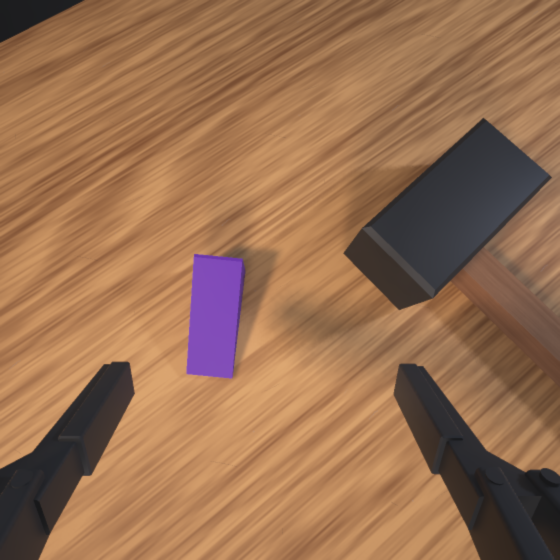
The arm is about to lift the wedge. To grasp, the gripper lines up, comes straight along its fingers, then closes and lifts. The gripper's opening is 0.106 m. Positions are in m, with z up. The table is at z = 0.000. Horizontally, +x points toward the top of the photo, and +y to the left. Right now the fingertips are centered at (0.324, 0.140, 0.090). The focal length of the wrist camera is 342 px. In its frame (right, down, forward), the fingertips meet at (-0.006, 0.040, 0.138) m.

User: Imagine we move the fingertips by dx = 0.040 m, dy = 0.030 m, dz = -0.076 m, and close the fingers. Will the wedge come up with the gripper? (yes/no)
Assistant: yes
